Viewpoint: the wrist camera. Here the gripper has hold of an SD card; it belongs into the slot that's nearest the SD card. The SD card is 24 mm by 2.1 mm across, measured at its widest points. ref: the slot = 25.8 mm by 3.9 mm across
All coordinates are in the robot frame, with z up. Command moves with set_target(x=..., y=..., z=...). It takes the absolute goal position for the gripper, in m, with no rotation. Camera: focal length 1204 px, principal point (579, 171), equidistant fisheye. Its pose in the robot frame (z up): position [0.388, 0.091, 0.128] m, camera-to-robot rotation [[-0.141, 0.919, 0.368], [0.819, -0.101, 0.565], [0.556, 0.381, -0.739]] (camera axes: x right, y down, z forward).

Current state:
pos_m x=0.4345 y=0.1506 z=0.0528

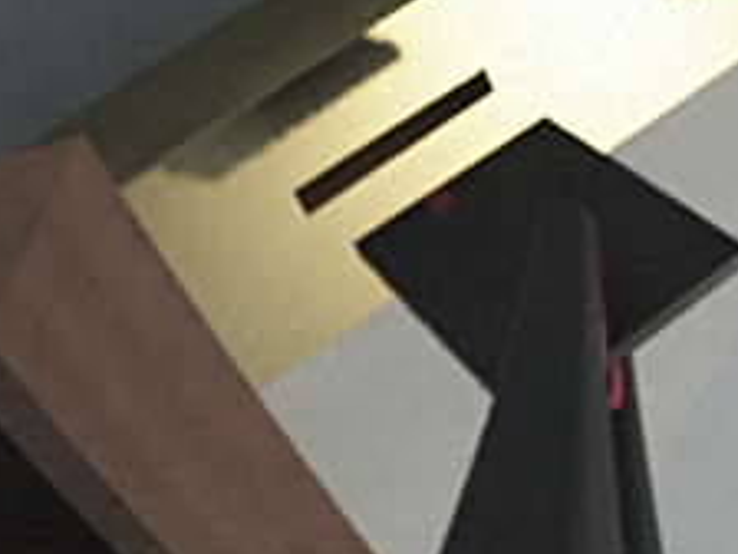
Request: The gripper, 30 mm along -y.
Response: set_target(x=0.4345, y=0.1206, z=0.0528)
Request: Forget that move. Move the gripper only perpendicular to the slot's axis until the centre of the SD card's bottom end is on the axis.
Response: set_target(x=0.4350, y=0.1509, z=0.0528)
